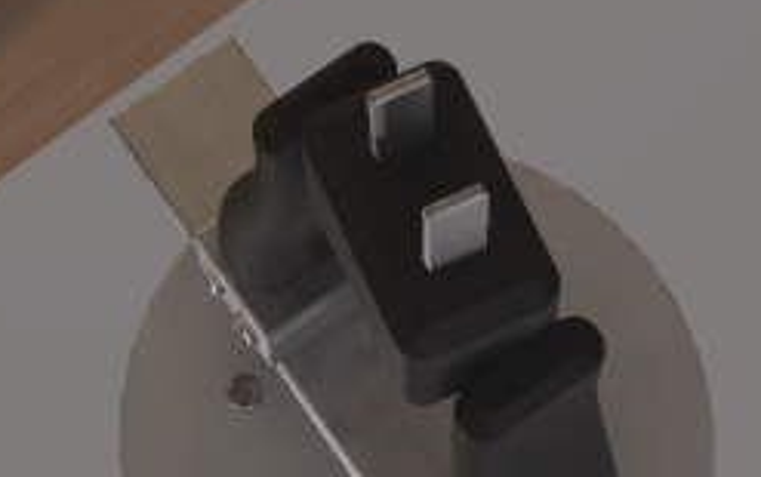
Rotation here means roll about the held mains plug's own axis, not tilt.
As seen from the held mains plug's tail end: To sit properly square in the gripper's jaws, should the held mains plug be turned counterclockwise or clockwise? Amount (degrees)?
clockwise, 11°

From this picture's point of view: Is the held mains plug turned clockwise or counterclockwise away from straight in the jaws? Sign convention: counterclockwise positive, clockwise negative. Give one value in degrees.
-11

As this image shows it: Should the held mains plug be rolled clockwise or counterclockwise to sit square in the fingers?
counterclockwise

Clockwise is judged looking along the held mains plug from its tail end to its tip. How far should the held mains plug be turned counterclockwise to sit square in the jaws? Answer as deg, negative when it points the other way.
-11
